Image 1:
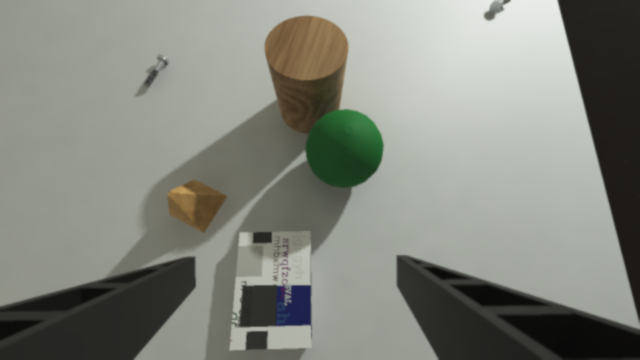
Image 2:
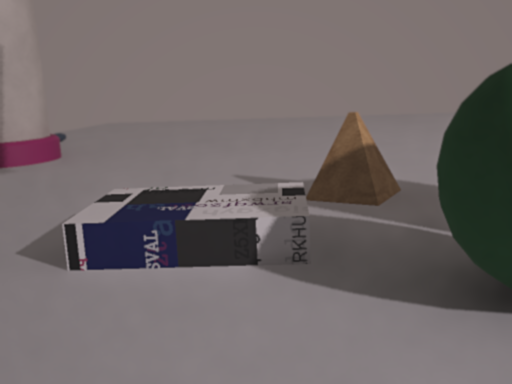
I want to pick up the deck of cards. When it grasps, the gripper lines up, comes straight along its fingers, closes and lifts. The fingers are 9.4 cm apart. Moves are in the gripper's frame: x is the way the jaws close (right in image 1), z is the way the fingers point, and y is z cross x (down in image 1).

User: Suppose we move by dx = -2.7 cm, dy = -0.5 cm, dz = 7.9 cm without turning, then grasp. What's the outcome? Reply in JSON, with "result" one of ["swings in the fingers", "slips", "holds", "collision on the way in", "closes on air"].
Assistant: {"result": "closes on air"}

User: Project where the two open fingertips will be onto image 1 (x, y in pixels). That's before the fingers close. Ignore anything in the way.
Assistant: (215, 222) and (329, 222)

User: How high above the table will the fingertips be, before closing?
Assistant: 2.3 cm

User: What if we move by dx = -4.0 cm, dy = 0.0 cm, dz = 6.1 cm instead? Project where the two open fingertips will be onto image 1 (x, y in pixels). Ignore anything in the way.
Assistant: (185, 235) and (313, 234)

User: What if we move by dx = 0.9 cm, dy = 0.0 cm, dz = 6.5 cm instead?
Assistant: (254, 233) and (377, 232)

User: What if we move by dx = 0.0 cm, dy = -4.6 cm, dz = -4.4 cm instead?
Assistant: (100, 174) and (455, 172)

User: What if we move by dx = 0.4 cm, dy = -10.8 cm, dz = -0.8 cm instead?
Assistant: (187, 23) and (414, 23)
